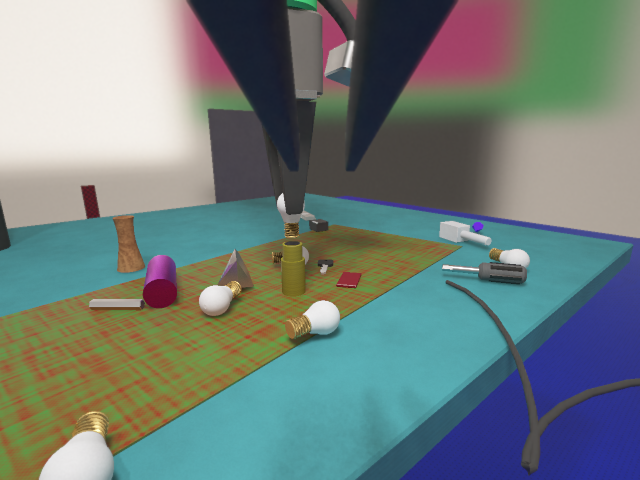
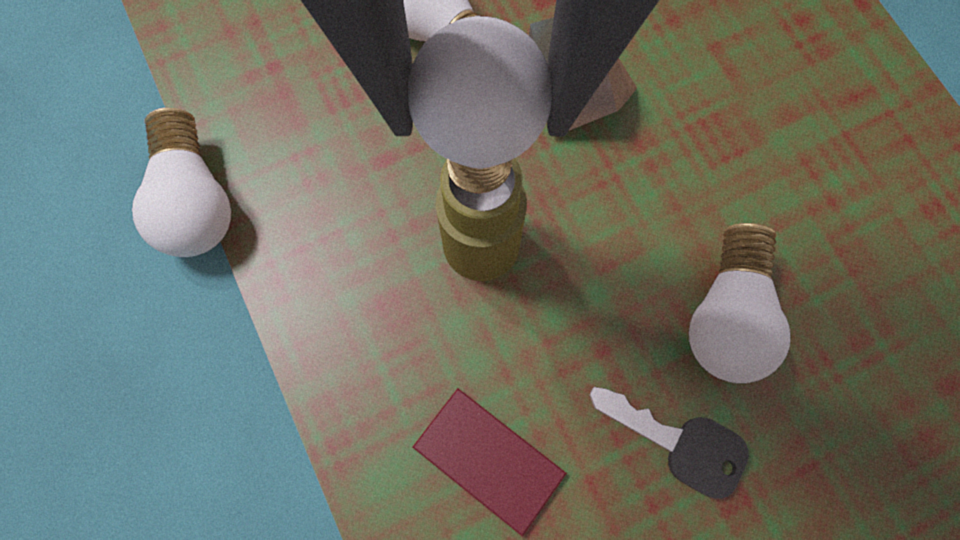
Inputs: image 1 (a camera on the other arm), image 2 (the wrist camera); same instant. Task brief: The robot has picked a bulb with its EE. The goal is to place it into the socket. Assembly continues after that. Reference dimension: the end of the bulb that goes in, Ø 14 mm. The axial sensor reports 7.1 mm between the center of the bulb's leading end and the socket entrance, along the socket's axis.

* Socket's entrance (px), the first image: [292, 243]
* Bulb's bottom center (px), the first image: [291, 236]
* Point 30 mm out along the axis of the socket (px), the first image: [291, 211]
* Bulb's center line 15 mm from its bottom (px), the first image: [291, 220]
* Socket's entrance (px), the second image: [481, 179]
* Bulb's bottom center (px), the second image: [479, 165]
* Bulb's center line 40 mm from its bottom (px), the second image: [479, 60]
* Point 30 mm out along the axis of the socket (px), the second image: [481, 114]
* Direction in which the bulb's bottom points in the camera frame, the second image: [0.00, 0.26, 0.96]
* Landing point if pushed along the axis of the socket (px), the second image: [479, 178]
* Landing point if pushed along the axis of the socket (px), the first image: [292, 243]
